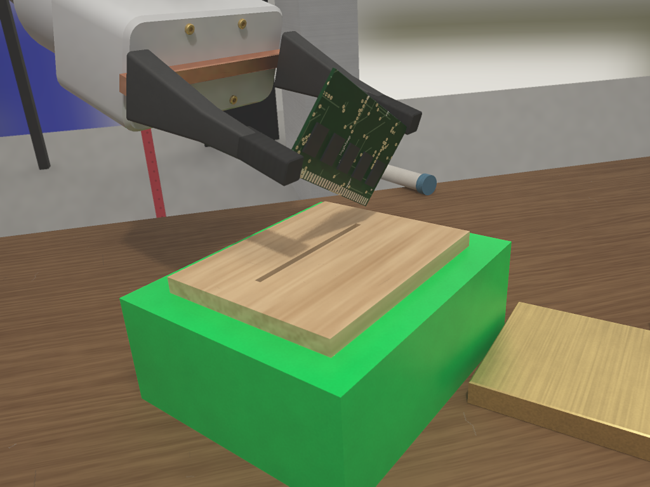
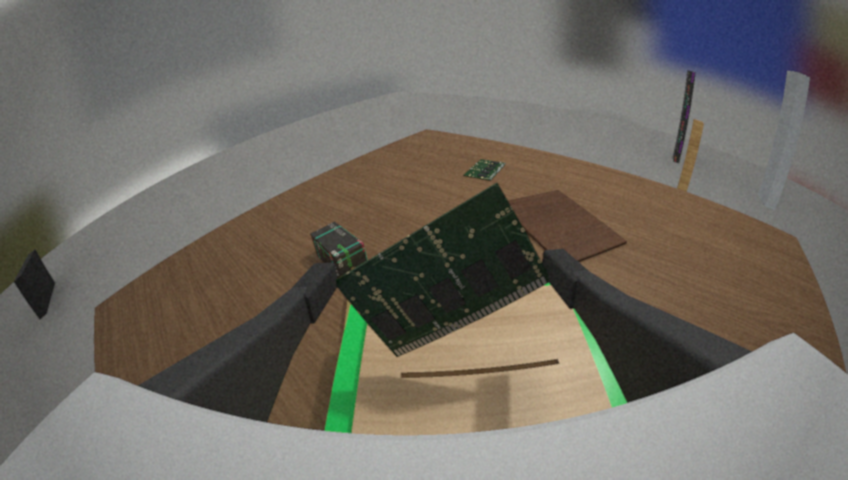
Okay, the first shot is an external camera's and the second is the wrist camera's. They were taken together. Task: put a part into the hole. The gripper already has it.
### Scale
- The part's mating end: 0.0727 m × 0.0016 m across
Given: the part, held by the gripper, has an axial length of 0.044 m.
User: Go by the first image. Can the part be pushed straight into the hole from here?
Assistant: No. Tilt the part's upper end 31° to the left and 15° toward the viewer, pivoting on its leading end. Move the part 8.6 mm to the left and 0.6 mm toward the viewer. Then slide it straight in.
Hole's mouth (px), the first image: (313, 249)
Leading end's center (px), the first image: (328, 190)
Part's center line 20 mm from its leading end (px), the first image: (349, 149)
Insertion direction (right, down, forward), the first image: [0.05, 0.91, 0.40]
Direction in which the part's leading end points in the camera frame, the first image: [-0.46, 0.88, 0.13]
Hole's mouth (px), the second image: (482, 371)
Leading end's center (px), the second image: (469, 323)
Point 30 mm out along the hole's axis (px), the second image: (486, 331)
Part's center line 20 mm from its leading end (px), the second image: (443, 286)
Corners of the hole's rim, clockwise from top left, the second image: (400, 372), (557, 358), (559, 363), (400, 378)
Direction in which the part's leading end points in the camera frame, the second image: [0.55, 0.80, 0.24]
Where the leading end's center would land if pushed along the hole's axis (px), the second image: (468, 360)
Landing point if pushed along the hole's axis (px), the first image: (331, 248)
